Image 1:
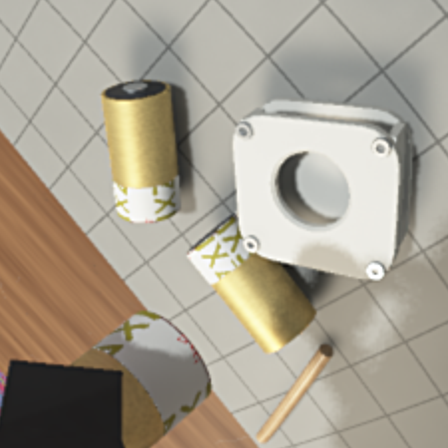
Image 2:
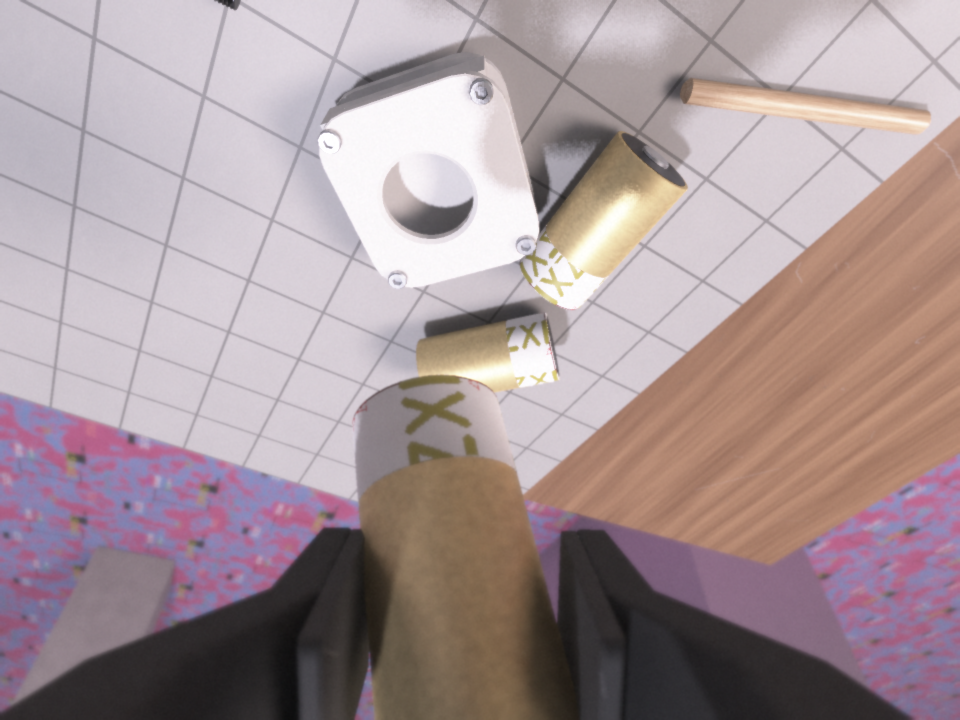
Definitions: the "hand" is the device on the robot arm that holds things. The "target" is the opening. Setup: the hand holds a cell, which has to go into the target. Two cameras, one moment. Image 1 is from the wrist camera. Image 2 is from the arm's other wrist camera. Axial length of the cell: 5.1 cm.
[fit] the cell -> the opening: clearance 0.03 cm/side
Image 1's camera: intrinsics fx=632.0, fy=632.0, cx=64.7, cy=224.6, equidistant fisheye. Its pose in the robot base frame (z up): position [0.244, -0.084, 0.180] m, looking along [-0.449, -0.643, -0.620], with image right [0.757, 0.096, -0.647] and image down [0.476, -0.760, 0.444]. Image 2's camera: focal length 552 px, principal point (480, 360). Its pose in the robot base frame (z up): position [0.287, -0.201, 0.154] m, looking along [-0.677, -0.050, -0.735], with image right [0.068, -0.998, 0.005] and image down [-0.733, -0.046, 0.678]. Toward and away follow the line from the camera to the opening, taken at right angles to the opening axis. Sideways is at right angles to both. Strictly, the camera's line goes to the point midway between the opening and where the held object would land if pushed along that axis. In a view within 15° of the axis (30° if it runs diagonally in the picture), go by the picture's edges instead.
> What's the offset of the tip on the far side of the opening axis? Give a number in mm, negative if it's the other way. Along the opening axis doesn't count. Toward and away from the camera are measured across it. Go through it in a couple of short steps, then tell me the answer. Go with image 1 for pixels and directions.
Image 1: tip at (171, 355), opening at (310, 191)
Image 2: tip at (426, 416), opening at (427, 200)
Let g be the gap along the axis, d the offset away from image 1's camera, and s the offset to the right in image 1
s ≈ 2.0 mm
In image 1 it looks 48.9 mm out along the axis: 0.54 g + 0.84 d - 0.01 s = 48.9
In image 2 it looks 5.0 mm across the axis (right is positive): 0.99 d + 0.15 s = 5.0
Solving: g = 83.2 mm, d = 4.7 mm
So: +4.7

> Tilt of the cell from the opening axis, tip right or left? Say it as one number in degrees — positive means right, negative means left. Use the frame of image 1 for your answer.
+6

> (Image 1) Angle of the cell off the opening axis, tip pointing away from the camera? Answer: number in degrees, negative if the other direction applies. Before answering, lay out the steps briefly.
Tip at (171, 355)
10 mm back along its center line: (140, 381)
If it were straight, that would be at (147, 380)
The difference has a component of 6.2 px away from the camera
At about 2.53 px/mm, that's 6.2 / 2.53 = 2.5 mm
Its tail end leans asin(2.5 / 10) = 14° that way, so its tip points toward the camera
So: -14
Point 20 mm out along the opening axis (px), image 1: (286, 219)
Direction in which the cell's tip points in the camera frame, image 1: [0.77, -0.51, 0.39]
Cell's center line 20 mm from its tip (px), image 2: (445, 524)
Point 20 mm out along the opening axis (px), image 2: (422, 236)
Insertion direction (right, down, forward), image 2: [-0.01, -0.68, 0.73]
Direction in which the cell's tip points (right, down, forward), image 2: [-0.20, -0.78, 0.59]
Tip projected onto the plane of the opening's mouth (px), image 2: (445, 199)
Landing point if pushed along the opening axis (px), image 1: (306, 205)

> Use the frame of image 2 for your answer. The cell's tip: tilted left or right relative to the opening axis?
Left

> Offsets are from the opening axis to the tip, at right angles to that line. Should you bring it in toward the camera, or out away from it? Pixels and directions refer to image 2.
Out away from it
